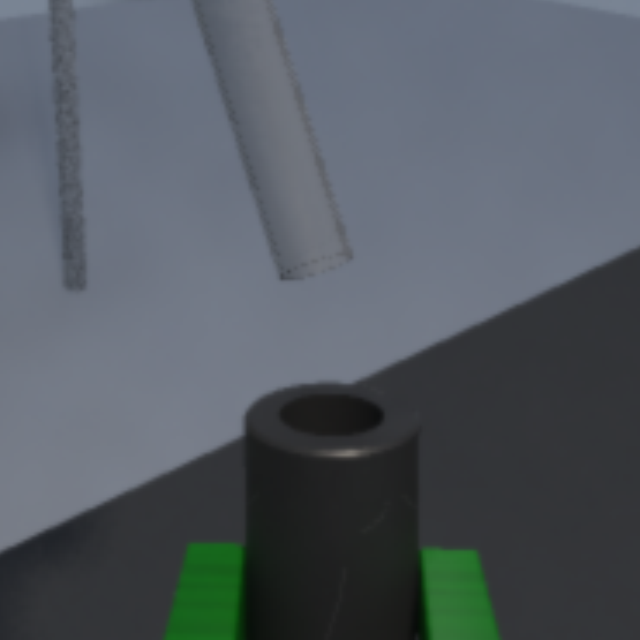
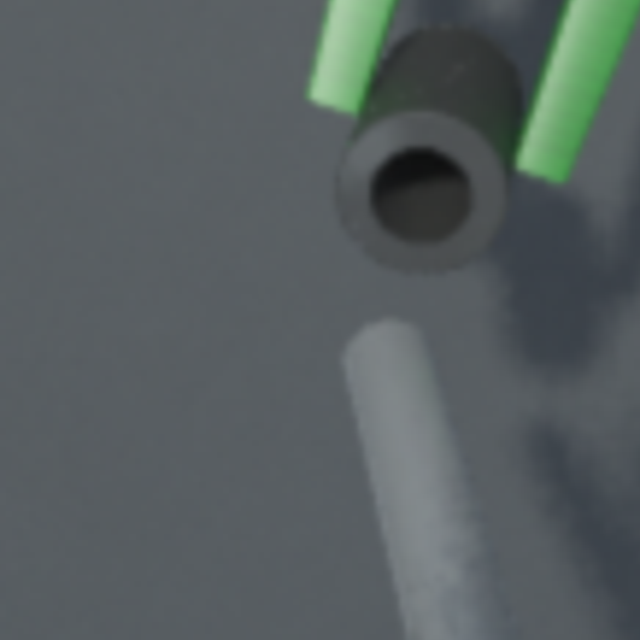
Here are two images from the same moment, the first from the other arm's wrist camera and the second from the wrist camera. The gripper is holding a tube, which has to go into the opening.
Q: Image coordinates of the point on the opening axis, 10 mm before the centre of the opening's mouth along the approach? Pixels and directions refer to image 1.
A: [331, 316]
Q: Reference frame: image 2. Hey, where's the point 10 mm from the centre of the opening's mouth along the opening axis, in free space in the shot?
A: [410, 234]
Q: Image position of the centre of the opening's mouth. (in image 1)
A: [331, 414]
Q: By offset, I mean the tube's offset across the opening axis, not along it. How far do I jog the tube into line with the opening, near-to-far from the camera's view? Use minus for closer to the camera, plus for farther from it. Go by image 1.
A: -12.4 mm
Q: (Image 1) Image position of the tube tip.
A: [316, 266]
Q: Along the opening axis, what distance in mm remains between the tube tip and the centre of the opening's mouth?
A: 11.7 mm
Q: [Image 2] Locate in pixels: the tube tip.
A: [388, 357]
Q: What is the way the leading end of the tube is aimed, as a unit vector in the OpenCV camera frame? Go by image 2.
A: [-0.19, -0.56, 0.81]
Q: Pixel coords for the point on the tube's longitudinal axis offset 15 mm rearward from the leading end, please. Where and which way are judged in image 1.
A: [275, 138]
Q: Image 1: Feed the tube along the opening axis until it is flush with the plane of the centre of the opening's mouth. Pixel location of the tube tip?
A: [316, 368]
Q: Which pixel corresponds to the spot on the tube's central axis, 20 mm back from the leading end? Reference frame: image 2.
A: [423, 488]
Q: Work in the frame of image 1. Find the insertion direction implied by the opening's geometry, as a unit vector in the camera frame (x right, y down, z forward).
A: [0.01, 1.00, 0.09]
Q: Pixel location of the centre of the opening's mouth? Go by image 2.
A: [420, 196]
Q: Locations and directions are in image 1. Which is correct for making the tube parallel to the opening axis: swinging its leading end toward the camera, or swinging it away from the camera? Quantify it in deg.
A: 4 degrees away
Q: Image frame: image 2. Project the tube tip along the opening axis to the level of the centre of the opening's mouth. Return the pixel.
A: [401, 307]
